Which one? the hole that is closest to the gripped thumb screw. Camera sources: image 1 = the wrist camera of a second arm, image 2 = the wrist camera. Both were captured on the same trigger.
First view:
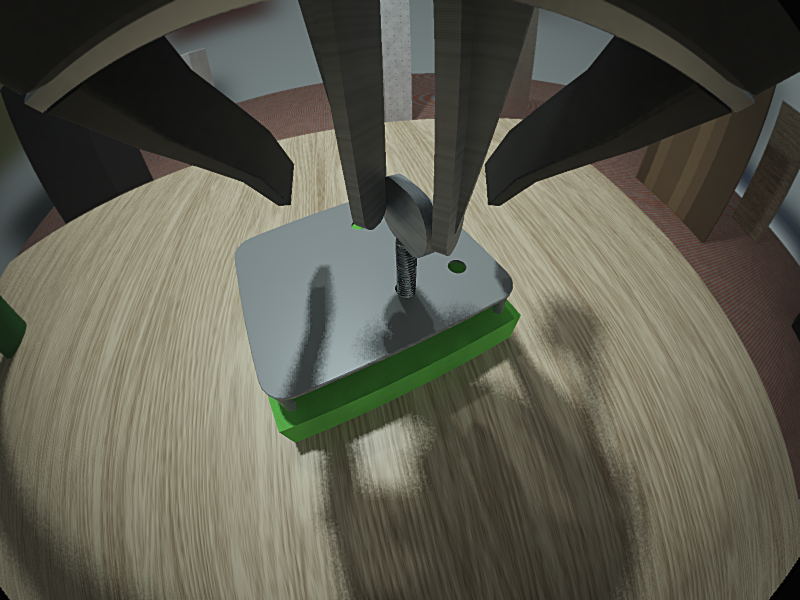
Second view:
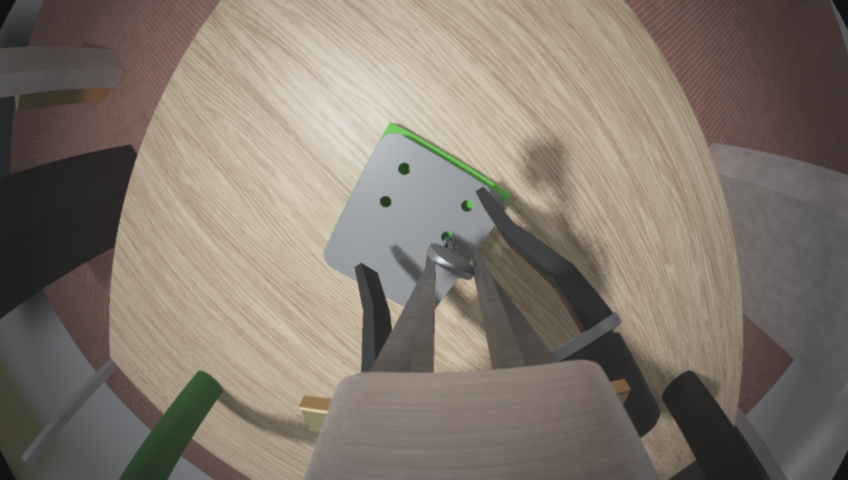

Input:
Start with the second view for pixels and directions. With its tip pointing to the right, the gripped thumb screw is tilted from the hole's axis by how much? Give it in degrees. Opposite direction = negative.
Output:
0
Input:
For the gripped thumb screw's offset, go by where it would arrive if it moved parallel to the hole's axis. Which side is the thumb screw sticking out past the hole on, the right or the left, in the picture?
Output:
right
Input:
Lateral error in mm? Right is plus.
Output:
1.9 mm
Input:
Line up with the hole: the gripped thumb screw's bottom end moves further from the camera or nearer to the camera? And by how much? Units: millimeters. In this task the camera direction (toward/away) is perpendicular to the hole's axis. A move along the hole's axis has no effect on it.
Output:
Nearer, 2.9 mm
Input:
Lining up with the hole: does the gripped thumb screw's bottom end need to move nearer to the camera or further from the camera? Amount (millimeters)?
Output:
Nearer, 2.9 mm
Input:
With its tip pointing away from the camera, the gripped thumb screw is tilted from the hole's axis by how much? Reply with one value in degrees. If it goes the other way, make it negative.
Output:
+2
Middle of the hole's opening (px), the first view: (405, 288)
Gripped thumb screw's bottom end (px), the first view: (406, 291)
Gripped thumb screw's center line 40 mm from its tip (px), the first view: (406, 209)
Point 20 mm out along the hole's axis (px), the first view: (404, 253)
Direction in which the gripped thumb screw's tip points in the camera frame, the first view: [0.04, 0.66, 0.75]
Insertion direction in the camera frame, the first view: [0.05, 0.63, 0.77]
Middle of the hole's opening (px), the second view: (446, 237)
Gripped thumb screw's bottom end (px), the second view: (449, 241)
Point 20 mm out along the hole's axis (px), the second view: (447, 247)
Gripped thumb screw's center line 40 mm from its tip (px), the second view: (451, 262)
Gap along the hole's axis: 1.9 mm
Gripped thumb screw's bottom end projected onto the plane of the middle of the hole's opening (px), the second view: (449, 240)
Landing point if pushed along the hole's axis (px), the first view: (406, 294)
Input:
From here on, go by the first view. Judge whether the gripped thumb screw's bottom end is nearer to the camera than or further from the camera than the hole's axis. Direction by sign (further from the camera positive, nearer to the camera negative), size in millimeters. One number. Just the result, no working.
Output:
-3.4
